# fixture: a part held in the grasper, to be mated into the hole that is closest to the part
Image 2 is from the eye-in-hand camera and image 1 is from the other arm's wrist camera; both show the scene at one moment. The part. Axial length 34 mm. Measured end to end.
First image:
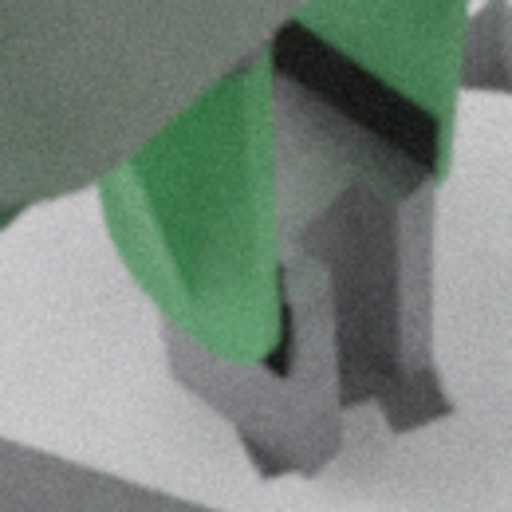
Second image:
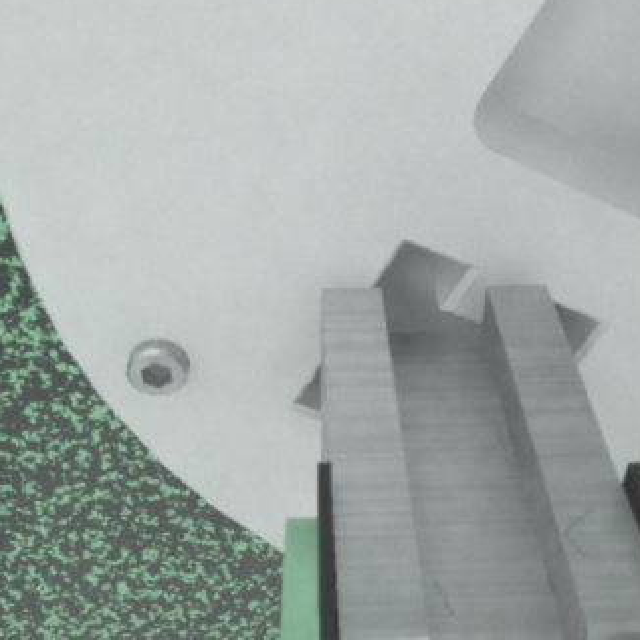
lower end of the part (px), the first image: (301, 367)
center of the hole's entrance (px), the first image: (322, 366)
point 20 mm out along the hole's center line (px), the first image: (313, 259)
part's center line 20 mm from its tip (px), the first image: (292, 263)
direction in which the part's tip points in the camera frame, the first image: [-0.02, 0.46, 0.89]
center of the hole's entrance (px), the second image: (446, 368)
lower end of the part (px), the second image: (427, 370)
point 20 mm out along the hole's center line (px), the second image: (486, 538)
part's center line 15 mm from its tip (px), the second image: (450, 496)
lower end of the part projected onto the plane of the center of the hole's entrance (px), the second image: (425, 360)
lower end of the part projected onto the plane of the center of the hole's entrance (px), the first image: (302, 373)
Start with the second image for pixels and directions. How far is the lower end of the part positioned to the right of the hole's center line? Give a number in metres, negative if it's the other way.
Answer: -0.0019
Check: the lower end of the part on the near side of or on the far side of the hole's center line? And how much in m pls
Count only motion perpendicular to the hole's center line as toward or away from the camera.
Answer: 0.0016 m to the near side
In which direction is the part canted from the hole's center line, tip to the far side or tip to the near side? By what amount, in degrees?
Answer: 1° to the near side
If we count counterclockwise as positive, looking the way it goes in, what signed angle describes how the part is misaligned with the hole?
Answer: 27°
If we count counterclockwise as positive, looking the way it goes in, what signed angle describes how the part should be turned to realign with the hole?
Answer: -27°
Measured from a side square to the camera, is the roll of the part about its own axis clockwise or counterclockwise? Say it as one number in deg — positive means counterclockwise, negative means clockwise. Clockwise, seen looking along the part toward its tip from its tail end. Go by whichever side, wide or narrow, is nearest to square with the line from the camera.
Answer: -11
